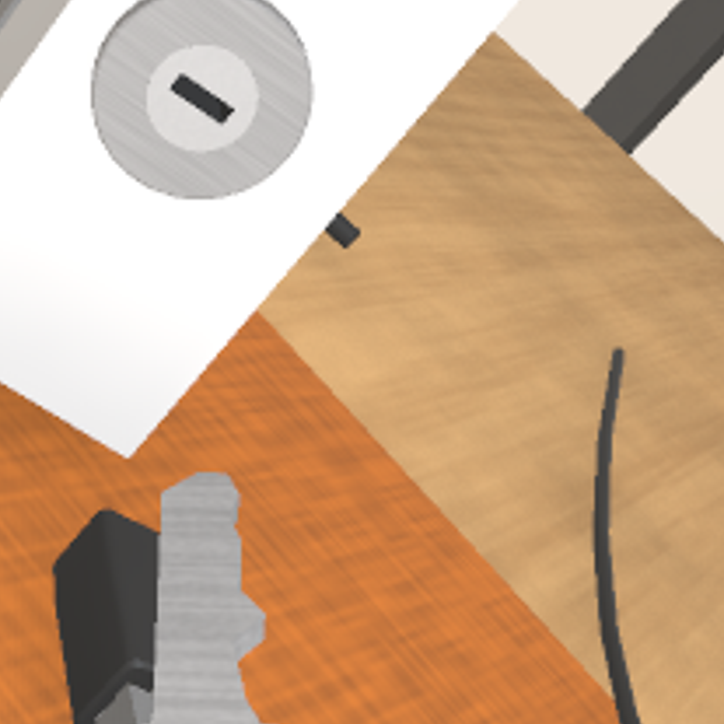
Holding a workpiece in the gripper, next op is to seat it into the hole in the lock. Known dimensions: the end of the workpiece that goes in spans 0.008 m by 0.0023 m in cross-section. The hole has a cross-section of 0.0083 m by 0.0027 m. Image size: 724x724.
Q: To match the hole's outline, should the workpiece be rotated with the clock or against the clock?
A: with
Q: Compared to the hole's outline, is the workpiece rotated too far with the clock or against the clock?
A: against
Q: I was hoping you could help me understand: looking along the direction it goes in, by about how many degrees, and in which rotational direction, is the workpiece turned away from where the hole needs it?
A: 36° counterclockwise
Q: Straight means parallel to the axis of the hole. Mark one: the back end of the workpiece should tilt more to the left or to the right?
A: right
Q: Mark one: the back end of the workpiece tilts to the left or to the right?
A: left
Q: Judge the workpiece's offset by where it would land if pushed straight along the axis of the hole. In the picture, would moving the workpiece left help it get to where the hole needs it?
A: No
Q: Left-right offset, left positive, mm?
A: 2.3 mm
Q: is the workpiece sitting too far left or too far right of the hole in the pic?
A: too far left
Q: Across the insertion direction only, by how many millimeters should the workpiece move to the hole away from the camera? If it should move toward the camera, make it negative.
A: +1.7 mm
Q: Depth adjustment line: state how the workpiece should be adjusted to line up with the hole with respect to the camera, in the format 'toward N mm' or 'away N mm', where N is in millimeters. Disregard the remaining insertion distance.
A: away 1.7 mm
